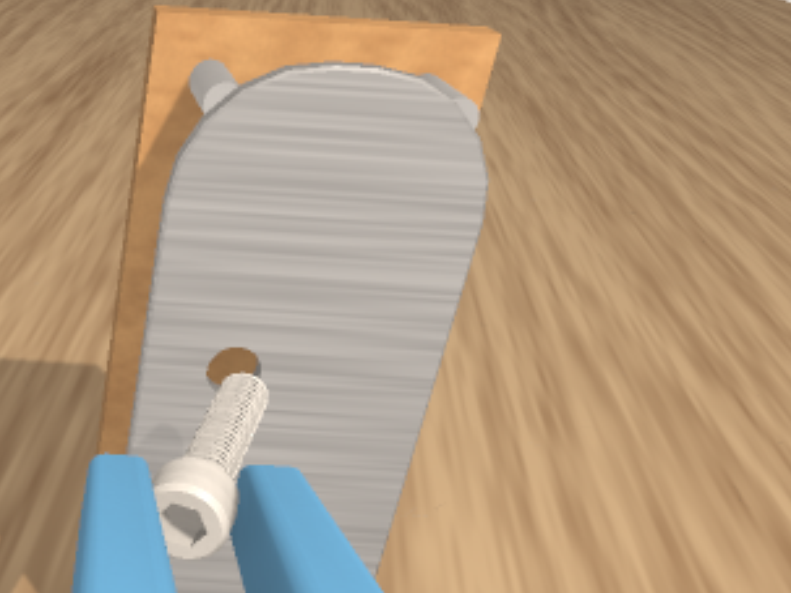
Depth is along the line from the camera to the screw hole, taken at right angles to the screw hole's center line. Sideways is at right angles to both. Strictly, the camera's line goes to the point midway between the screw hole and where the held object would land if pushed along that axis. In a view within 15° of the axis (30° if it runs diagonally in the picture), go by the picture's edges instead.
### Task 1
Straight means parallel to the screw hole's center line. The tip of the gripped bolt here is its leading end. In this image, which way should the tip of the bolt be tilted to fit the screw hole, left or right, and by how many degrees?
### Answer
Left, 21 degrees

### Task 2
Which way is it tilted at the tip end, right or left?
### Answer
right

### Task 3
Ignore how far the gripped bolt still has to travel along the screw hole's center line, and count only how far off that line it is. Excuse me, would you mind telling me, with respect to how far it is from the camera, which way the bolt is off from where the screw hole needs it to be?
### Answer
Too near the camera

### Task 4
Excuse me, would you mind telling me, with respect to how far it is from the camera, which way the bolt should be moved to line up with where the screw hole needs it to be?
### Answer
Farther from the camera

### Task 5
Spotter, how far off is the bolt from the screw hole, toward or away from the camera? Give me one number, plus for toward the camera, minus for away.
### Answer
+3.5 mm
